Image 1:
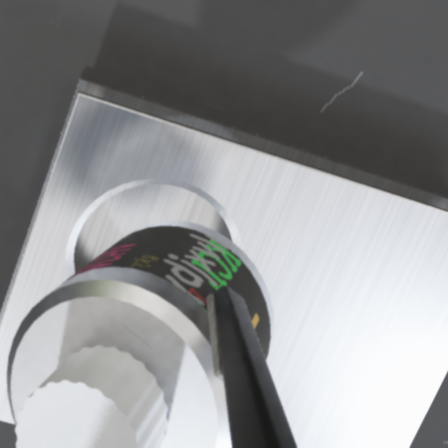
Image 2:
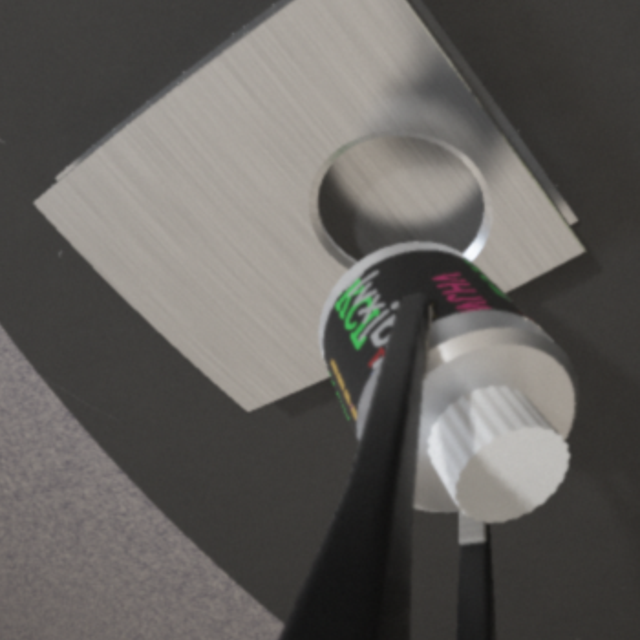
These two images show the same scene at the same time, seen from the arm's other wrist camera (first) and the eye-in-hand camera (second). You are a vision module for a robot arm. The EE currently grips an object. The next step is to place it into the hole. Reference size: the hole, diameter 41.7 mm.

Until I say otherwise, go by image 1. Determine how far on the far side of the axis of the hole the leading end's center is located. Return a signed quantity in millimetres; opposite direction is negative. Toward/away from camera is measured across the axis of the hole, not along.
-6

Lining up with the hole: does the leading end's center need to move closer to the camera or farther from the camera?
farther

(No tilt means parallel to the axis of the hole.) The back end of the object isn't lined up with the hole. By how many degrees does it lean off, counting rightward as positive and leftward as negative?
-20.5°

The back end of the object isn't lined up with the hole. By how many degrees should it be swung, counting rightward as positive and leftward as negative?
+20.5°

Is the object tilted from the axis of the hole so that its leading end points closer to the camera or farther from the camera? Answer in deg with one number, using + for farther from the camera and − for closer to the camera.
14.2
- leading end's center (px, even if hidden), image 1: (183, 308)
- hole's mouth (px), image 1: (154, 262)
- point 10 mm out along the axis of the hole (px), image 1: (157, 282)
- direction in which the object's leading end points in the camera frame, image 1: [0.36, -0.06, 0.93]
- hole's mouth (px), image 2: (400, 213)
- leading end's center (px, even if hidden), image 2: (405, 321)
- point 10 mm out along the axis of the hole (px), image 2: (397, 236)
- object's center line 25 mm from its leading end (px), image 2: (446, 381)
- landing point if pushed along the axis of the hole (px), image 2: (413, 235)
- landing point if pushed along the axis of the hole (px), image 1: (168, 239)

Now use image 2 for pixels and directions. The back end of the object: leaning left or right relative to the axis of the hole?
right
